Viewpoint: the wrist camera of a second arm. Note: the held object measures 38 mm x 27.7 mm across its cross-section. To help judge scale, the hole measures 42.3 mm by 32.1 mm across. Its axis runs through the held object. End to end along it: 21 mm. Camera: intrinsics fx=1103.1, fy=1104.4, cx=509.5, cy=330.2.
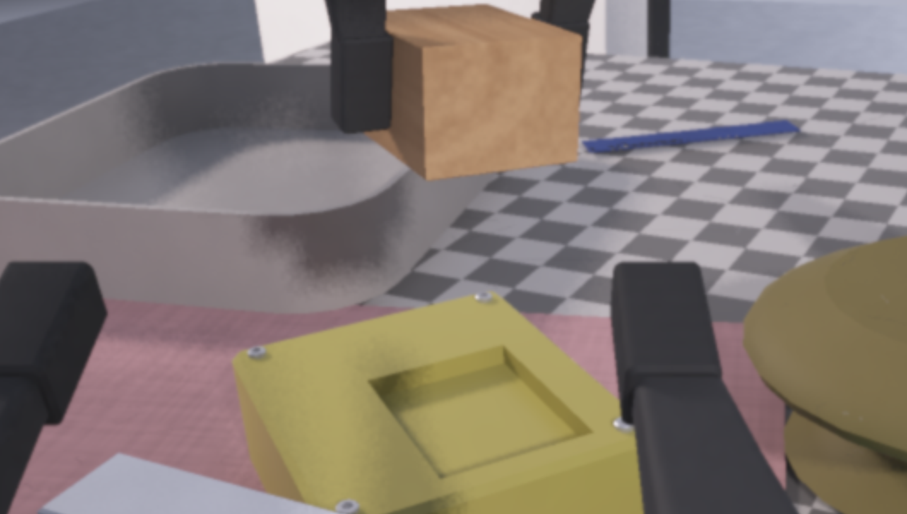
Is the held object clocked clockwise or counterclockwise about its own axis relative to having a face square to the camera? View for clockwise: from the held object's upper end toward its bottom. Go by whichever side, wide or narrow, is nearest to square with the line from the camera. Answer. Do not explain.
Counterclockwise

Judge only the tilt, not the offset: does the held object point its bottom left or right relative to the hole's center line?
Left

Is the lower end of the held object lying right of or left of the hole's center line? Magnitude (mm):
Right, 1.0 mm

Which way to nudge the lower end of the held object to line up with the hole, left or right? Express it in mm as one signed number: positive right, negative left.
-1.0

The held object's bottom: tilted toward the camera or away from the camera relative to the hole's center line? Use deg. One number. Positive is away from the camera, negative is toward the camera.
-2
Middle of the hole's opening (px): x=474, y=405
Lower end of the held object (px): x=460, y=143
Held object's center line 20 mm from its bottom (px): x=458, y=30
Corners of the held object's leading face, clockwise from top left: x=354, y=127, x=487, y=113, x=577, y=162, x=426, y=181
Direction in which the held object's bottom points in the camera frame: [-0.01, 0.91, 0.42]
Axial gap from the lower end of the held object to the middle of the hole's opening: 55.0 mm
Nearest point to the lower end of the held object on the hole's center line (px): x=454, y=143
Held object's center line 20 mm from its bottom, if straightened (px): x=451, y=31
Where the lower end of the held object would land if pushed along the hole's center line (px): x=479, y=406
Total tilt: 4°
